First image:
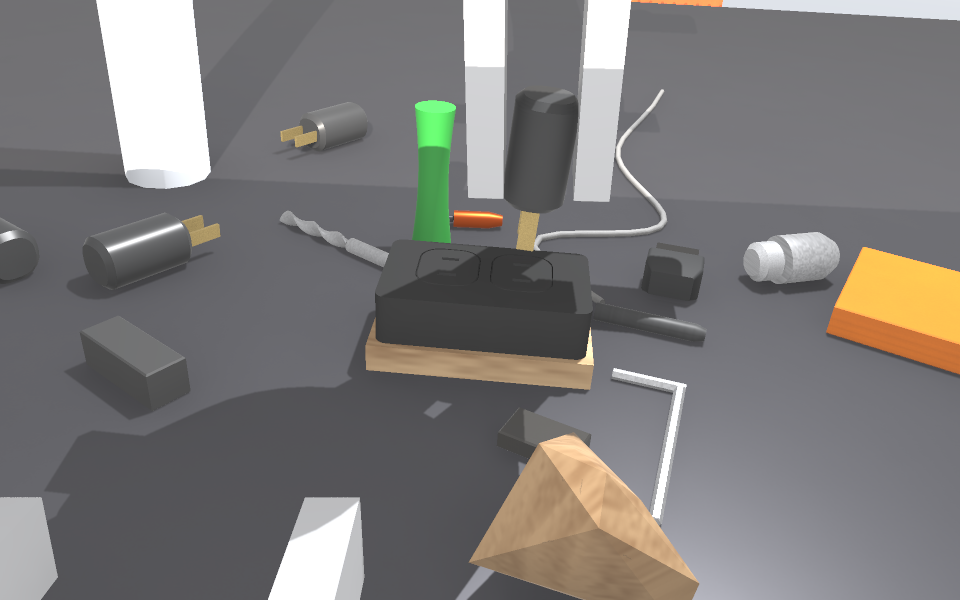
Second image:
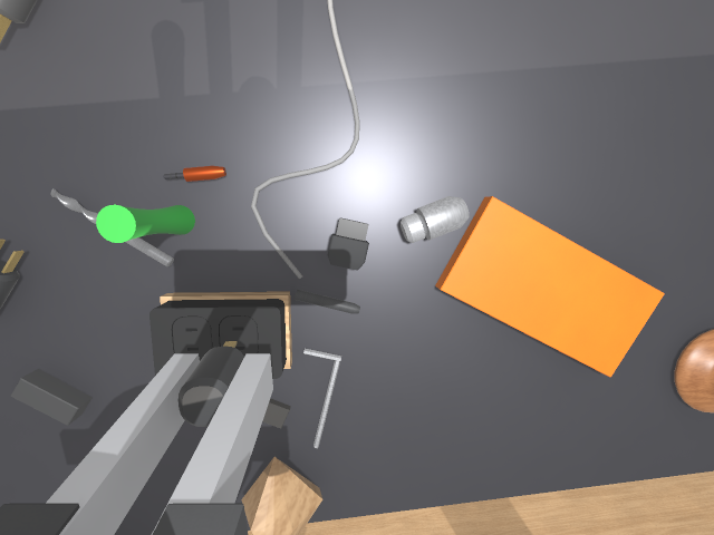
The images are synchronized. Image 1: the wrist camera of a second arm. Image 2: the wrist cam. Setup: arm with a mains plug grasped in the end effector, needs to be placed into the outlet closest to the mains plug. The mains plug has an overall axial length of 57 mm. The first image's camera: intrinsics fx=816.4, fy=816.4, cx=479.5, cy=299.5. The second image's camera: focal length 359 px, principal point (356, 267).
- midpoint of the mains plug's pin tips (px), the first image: (524, 241)
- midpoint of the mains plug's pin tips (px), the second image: (232, 352)
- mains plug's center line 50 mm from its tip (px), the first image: (546, 113)
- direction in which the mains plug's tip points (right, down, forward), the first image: [-0.12, 0.84, 0.52]
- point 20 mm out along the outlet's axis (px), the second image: (229, 350)
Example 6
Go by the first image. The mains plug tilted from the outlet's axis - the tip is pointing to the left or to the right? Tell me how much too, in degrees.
left, 4 degrees
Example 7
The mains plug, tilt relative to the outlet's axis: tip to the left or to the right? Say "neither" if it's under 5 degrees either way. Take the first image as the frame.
neither
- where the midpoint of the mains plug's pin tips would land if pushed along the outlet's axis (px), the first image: (521, 276)
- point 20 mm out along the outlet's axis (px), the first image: (526, 225)
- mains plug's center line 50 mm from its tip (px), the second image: (208, 397)
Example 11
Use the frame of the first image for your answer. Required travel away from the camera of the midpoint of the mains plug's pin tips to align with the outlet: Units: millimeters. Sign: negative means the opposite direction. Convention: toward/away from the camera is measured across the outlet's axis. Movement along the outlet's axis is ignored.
3.1
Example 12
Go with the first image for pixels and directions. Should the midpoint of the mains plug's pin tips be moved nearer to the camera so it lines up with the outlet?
no
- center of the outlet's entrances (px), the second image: (238, 338)
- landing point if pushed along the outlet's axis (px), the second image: (238, 343)
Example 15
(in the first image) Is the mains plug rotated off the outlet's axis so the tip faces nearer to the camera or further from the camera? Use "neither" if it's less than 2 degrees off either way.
neither
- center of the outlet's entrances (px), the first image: (521, 272)
